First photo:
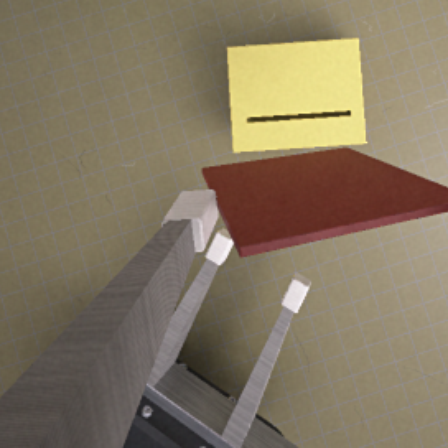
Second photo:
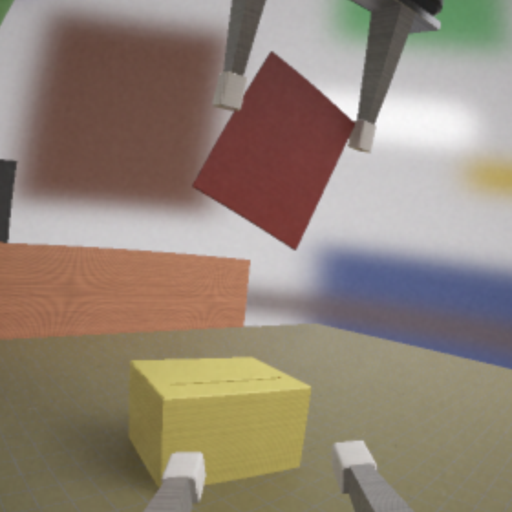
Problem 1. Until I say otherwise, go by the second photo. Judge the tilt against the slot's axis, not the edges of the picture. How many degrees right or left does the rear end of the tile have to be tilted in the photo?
20° left.

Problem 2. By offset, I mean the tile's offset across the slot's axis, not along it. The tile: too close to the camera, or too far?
Too close

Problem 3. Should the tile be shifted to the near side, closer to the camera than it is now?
No

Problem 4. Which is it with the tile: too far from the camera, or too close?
Too close to the camera, 9.2 mm.

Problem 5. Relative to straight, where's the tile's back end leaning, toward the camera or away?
It's leaning away from the camera.

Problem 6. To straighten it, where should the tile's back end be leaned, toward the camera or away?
It should be leaned toward the camera.

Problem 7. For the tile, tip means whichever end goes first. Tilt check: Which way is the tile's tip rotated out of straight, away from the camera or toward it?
The tip is rotated 9° toward the camera.

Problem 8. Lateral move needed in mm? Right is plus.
-1.5 mm
